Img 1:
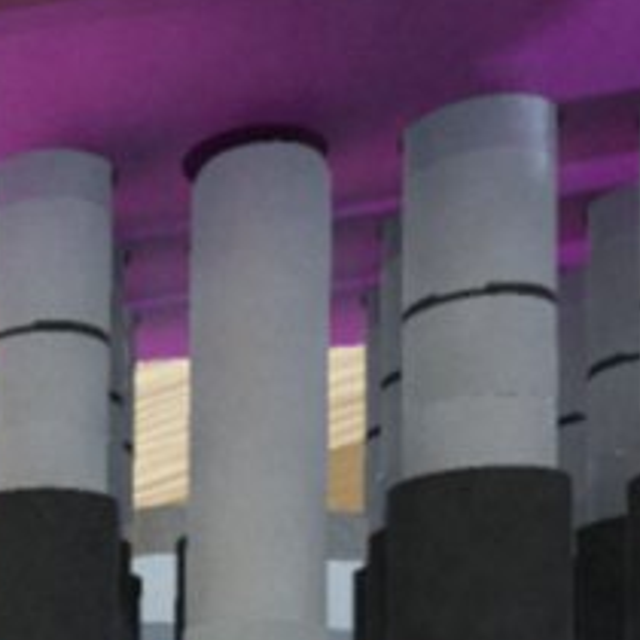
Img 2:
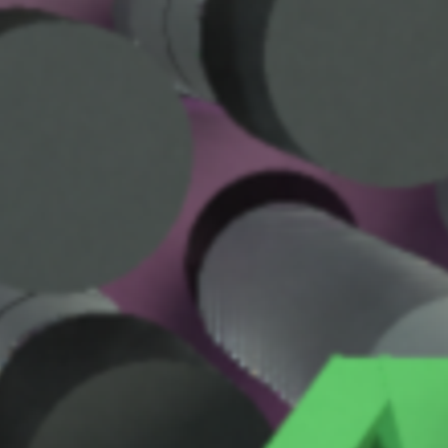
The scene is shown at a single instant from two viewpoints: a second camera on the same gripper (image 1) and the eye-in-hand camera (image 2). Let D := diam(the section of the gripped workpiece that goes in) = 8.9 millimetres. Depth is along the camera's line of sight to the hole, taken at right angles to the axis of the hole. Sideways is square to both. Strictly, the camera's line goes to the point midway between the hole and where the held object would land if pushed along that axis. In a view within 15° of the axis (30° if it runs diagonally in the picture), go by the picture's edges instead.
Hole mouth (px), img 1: [253, 159]
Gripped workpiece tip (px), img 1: [260, 172]
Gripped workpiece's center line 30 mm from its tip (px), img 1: [255, 611]
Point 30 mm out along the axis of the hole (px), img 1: [248, 592]
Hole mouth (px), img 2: [273, 258]
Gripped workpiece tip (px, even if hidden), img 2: [278, 285]
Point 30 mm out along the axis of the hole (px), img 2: [447, 361]
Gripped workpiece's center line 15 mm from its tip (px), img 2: [355, 334]
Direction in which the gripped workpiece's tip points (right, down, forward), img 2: [-0.03, -0.19, 0.98]
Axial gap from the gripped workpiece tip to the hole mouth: 1.5 mm
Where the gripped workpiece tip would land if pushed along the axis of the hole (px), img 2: [271, 280]
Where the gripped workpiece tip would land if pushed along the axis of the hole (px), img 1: [260, 150]
